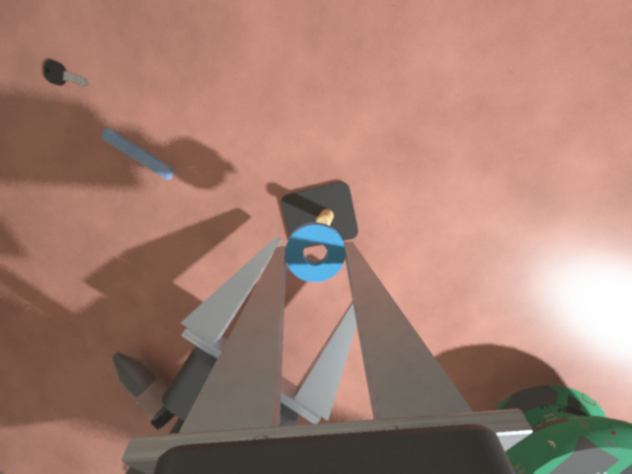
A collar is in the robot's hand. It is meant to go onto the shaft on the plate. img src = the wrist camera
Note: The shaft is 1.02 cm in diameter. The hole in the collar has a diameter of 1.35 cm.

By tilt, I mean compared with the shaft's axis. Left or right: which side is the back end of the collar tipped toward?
Right

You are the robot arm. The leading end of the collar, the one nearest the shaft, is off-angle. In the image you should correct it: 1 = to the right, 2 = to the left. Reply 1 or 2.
1

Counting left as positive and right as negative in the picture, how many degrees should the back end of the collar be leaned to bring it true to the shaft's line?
10°

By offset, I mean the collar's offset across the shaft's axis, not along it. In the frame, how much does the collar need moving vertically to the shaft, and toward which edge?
9.3 mm, toward the top edge

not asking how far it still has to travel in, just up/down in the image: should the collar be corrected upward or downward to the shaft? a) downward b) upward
b

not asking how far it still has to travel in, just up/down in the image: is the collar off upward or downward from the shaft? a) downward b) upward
a
